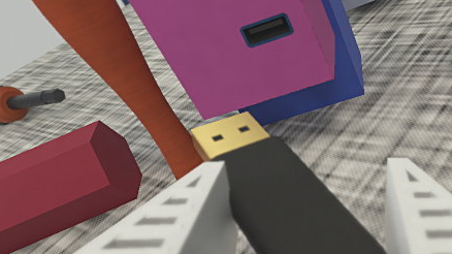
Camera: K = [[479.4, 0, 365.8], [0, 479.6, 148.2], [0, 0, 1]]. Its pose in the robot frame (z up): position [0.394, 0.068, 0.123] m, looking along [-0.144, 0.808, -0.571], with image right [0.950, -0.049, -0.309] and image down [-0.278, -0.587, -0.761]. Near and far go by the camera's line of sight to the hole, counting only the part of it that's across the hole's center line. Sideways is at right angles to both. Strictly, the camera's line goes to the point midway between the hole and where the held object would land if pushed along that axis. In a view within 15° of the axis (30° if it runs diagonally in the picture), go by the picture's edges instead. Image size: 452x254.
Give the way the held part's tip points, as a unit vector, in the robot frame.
[-0.50, 0.84, 0.20]
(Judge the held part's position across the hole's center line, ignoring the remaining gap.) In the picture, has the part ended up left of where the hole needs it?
Yes
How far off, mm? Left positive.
2.8 mm
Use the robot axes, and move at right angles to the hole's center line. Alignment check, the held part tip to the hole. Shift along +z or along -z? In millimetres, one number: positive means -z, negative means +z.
-1.3
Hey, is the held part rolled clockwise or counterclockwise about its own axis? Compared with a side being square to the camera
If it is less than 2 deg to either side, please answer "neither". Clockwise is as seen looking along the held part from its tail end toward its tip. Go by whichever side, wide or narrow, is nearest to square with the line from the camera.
clockwise
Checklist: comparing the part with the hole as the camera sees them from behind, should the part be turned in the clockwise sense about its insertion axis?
No
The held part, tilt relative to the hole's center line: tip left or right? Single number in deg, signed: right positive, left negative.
-30
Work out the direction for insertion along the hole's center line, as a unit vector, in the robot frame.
[0.00, 1.00, 0.00]
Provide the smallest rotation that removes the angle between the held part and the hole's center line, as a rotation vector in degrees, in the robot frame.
[-12, 0, -30]
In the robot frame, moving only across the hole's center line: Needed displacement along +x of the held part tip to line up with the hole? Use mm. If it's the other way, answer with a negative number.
+4.9
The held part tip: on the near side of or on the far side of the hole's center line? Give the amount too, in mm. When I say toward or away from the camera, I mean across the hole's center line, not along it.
far side, 4.2 mm
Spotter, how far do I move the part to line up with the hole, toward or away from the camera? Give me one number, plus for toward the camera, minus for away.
+4.2 mm
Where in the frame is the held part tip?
(221, 128)
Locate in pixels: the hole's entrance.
(266, 30)
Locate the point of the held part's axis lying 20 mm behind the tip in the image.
(265, 184)
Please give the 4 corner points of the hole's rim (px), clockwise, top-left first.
(242, 29), (284, 15), (291, 31), (250, 45)
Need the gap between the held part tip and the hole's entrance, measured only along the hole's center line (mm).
44.1 mm
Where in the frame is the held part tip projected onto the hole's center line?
(240, 116)
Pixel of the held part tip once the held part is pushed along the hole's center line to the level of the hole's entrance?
(252, 40)
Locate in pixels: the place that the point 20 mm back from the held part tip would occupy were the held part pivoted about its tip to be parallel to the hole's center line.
(198, 194)
